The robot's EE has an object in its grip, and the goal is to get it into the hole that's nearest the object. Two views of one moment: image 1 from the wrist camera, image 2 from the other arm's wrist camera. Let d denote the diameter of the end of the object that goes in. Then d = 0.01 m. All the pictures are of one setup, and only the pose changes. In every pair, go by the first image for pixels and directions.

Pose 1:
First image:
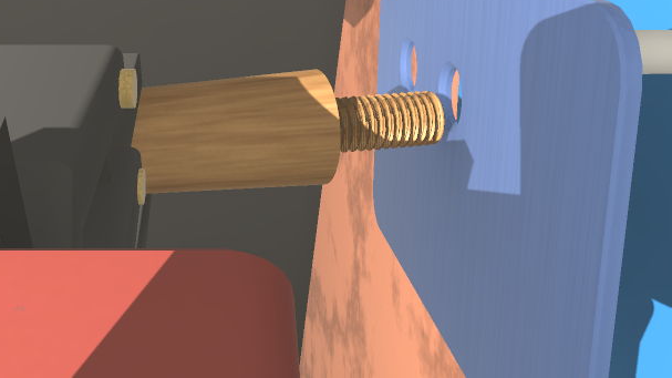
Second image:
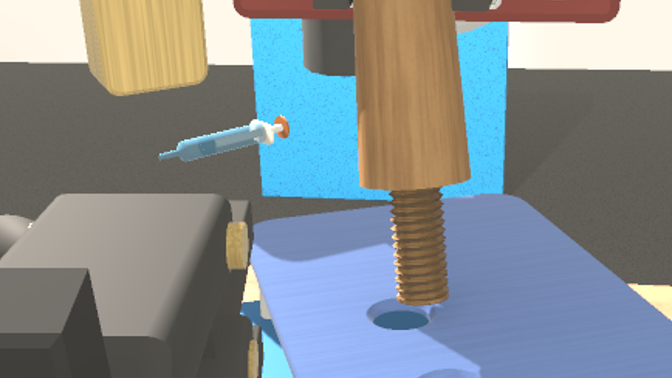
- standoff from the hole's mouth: 2.7 mm

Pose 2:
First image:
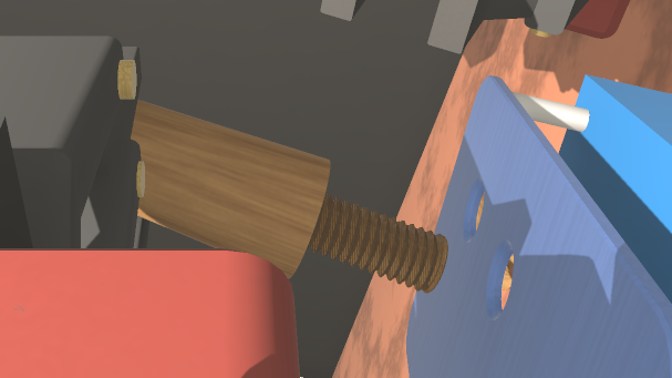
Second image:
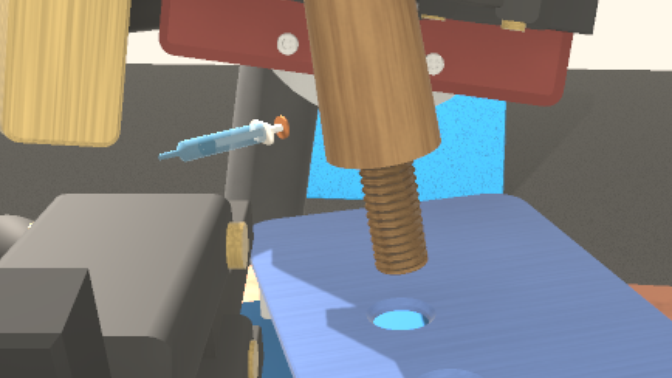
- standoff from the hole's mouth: 10.1 mm

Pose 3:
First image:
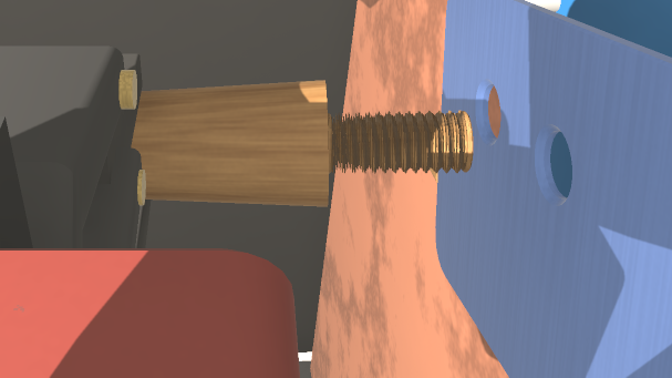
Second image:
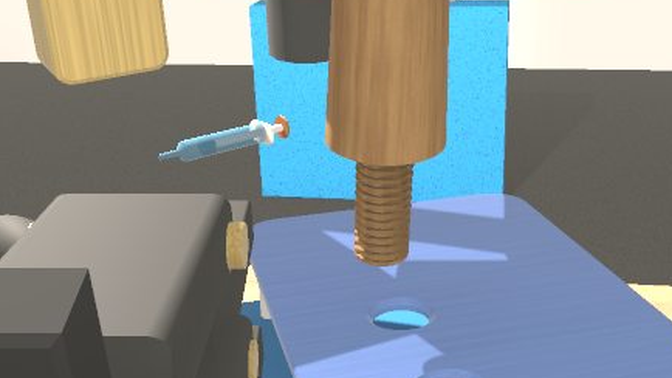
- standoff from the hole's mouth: 13.4 mm
